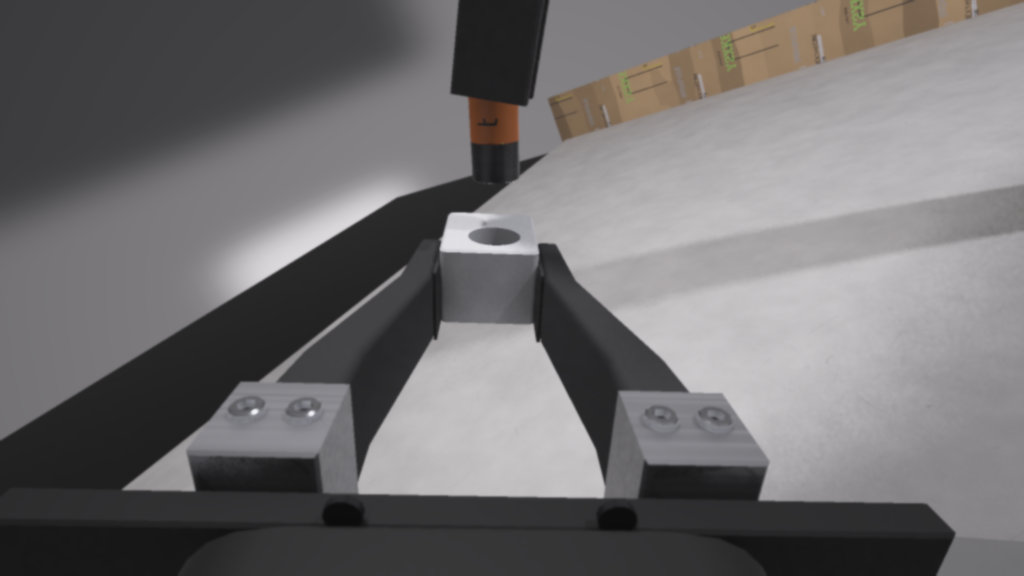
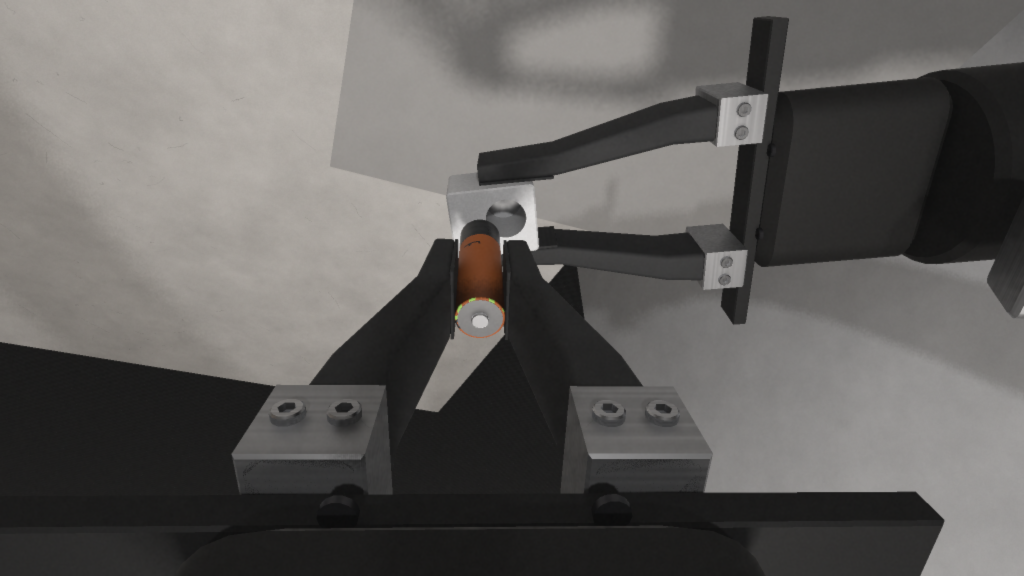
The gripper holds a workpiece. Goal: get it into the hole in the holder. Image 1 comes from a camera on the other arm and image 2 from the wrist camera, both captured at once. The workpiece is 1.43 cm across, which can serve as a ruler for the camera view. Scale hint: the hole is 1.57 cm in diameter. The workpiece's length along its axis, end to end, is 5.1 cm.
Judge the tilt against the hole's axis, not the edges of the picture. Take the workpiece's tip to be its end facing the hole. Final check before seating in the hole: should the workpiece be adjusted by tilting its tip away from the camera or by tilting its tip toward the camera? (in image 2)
It should be adjusted by tilting its tip 4° away from the camera.
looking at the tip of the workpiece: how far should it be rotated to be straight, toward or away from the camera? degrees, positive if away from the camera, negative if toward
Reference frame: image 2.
+4°
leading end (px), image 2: [480, 236]
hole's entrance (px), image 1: [494, 236]
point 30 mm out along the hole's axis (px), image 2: [510, 251]
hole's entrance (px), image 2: [506, 218]
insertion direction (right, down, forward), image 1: [-0.04, 0.91, 0.42]
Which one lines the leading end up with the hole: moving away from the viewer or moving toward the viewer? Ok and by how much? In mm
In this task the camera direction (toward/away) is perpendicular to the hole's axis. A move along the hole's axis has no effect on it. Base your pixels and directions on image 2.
0.3 mm toward
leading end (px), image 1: [496, 178]
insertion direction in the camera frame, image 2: [-0.05, -0.47, 0.88]
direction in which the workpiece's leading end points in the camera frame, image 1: [0.03, 0.91, 0.41]
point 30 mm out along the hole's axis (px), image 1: [497, 133]
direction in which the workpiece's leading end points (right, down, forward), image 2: [-0.04, -0.53, 0.85]
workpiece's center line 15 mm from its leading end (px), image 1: [494, 127]
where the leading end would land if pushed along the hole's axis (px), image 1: [494, 224]
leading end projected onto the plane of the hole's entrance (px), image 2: [479, 221]
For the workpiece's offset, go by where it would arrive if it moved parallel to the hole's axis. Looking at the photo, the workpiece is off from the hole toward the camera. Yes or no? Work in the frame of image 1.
No
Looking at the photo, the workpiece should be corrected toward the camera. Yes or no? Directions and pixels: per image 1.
Yes
